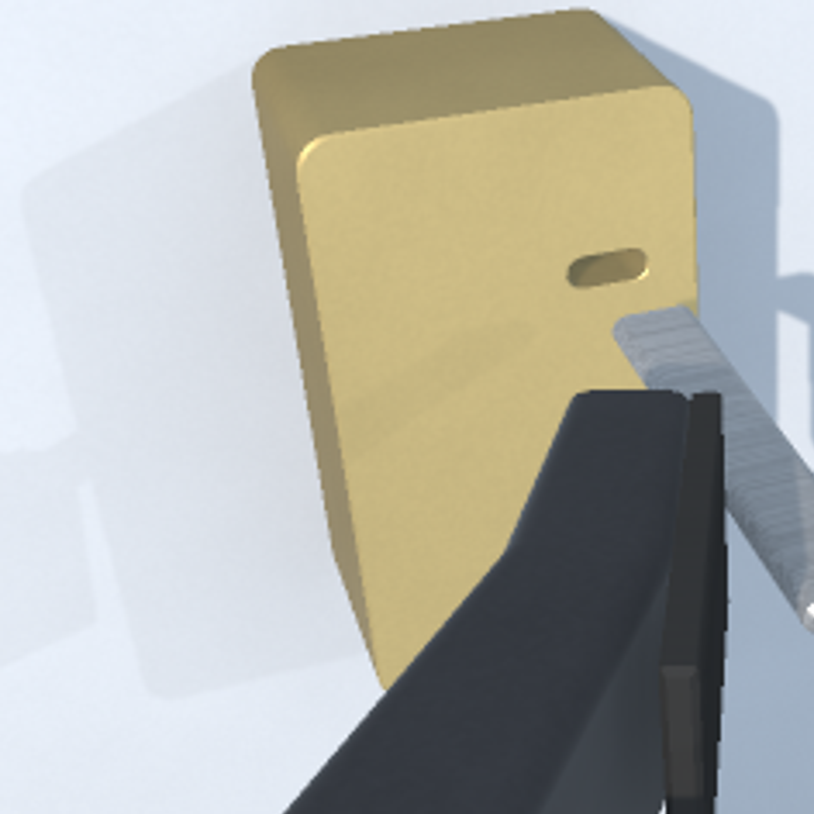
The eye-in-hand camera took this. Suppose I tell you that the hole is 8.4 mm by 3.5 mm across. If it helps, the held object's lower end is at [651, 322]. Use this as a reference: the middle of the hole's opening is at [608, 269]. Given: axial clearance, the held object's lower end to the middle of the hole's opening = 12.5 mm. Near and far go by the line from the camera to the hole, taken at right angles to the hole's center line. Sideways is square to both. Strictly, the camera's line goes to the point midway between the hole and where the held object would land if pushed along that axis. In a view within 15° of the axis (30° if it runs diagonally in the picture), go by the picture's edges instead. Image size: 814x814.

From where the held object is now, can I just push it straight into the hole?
Yes. It's lined up and straight, so guide it straight in.
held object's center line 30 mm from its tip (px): [771, 493]
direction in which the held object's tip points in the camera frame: [-0.39, -0.53, 0.75]
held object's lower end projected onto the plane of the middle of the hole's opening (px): [609, 268]
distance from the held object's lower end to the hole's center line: 0.1 mm
